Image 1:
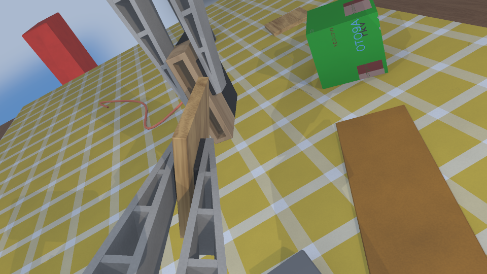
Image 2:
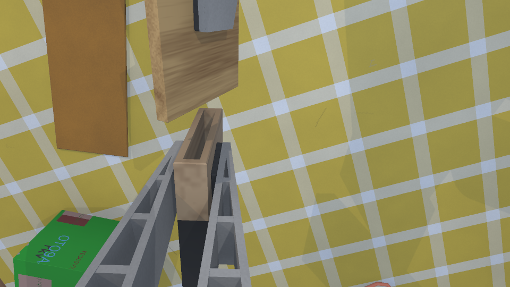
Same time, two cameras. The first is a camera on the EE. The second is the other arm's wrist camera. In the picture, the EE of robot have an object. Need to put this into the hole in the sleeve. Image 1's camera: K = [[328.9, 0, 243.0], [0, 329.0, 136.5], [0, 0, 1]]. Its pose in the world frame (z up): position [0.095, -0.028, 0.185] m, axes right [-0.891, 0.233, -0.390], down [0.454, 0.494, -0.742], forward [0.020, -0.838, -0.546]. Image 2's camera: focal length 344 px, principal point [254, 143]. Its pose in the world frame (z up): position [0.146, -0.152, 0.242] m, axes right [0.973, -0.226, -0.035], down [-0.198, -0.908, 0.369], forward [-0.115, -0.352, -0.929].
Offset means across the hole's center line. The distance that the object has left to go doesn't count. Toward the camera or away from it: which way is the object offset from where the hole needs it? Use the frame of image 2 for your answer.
Away
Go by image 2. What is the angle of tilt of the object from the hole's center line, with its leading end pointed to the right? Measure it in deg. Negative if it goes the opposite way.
0
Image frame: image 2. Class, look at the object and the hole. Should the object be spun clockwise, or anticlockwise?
anticlockwise
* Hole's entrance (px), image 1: [201, 102]
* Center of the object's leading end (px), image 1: [204, 121]
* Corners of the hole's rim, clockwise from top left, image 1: [172, 64], [182, 59], [226, 136], [217, 139]
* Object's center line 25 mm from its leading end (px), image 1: [196, 147]
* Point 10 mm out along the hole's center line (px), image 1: [198, 111]
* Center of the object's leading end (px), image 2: [202, 101]
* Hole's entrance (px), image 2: [202, 130]
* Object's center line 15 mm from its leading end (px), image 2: [201, 64]
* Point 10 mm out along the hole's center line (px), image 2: [201, 107]
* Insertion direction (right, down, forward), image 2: [-0.03, 0.90, 0.43]
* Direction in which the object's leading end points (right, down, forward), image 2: [-0.03, 0.89, 0.46]
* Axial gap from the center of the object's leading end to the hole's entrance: 10.4 mm
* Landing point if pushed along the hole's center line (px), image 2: [203, 124]
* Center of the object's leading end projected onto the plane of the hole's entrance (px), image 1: [207, 111]
